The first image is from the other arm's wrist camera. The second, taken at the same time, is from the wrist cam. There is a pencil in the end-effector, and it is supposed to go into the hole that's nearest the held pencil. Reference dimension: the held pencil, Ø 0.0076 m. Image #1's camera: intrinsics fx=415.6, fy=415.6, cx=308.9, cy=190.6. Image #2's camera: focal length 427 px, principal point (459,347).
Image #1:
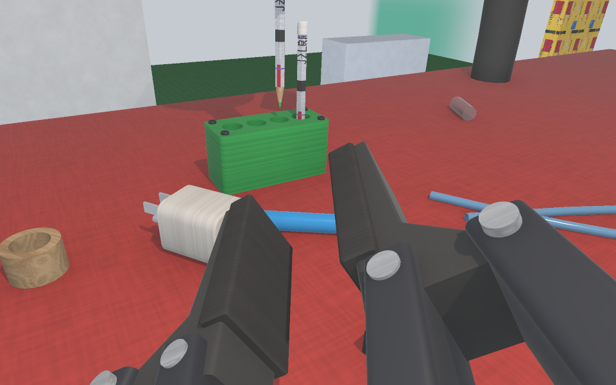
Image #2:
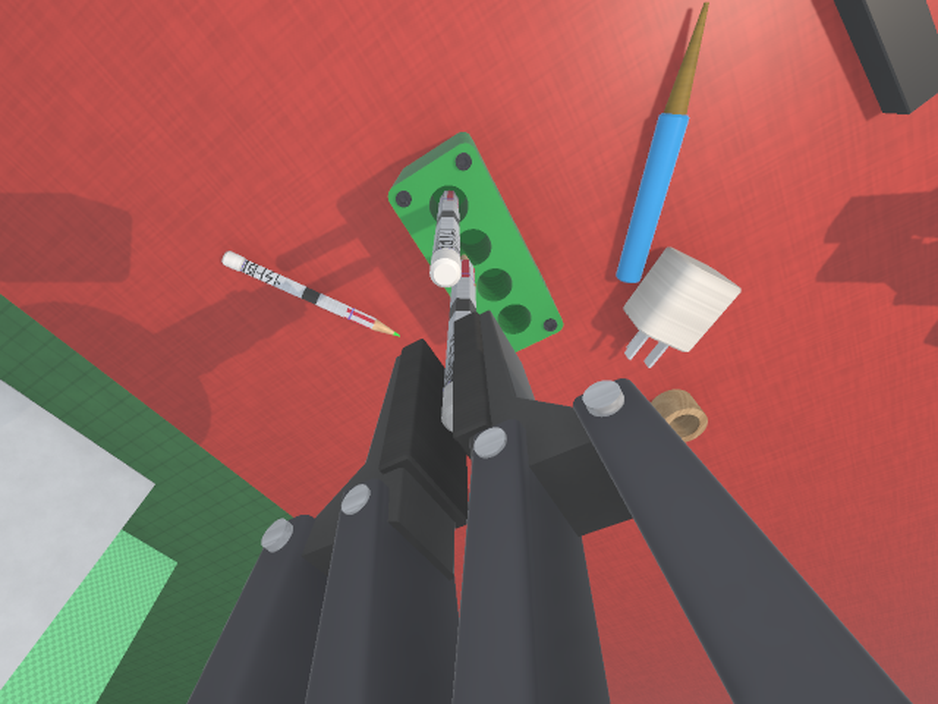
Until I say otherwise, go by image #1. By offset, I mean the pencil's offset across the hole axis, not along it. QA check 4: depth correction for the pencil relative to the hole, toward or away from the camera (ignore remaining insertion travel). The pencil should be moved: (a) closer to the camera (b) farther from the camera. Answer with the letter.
a

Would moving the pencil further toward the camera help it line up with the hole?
Yes

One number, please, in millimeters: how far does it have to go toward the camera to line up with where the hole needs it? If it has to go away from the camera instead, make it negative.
+3.7 mm
